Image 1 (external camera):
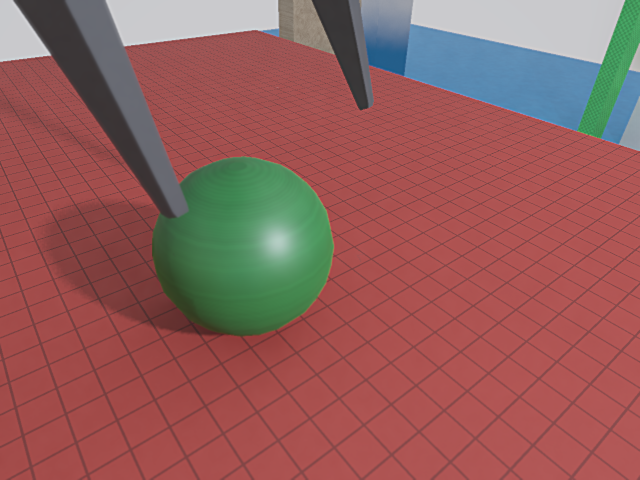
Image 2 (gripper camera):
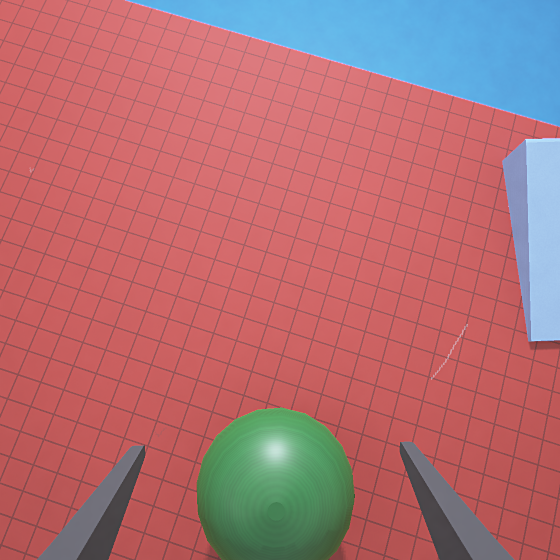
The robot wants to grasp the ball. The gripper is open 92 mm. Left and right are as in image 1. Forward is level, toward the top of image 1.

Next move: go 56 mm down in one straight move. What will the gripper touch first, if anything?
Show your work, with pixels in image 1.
Path of the gripper's tip: (294, 149) to (296, 283)
Height above the table: 83 mm to 27 mm
Nothing is in the way.
Answer: Nothing
